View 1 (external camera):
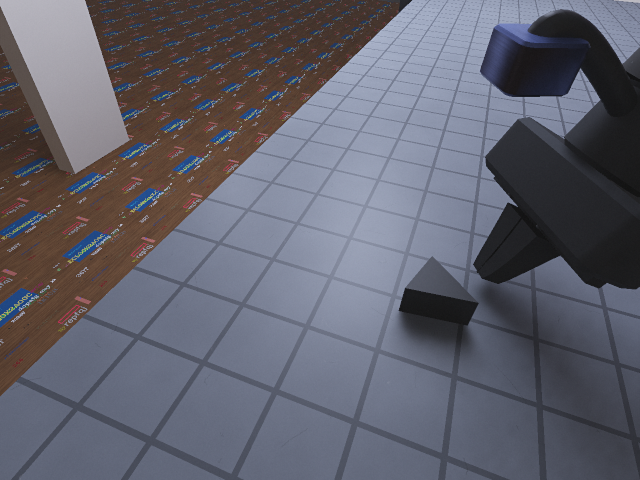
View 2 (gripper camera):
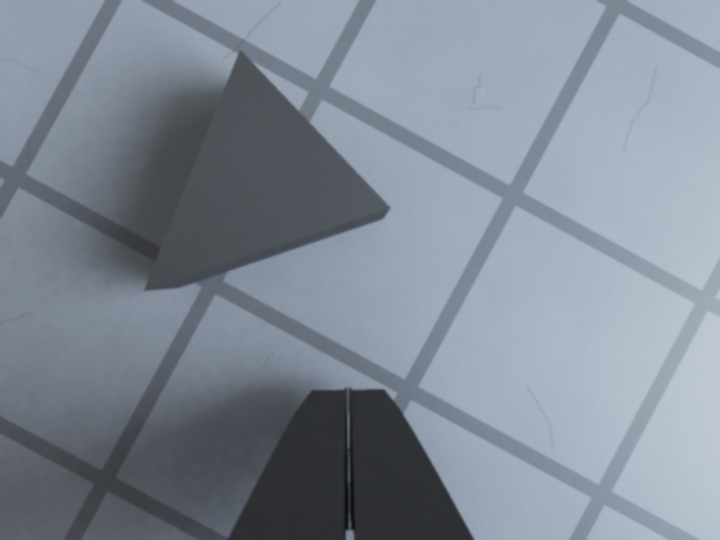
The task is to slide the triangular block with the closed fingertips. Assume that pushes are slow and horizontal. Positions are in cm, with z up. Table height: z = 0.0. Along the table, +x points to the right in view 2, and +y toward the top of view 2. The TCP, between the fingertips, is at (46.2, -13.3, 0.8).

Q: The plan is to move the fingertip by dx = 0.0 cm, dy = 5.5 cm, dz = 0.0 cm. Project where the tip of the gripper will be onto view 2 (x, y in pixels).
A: (346, 154)

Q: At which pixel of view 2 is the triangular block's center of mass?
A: (266, 190)

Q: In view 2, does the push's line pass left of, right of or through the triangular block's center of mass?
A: Right of it

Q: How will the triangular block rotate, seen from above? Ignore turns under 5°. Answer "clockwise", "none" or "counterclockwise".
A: counterclockwise

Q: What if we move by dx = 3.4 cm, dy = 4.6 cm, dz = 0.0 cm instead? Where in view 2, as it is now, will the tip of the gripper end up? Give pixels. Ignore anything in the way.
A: (512, 196)

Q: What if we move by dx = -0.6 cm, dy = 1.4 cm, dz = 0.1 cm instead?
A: (319, 353)

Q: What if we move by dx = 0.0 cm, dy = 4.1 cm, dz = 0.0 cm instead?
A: (348, 221)
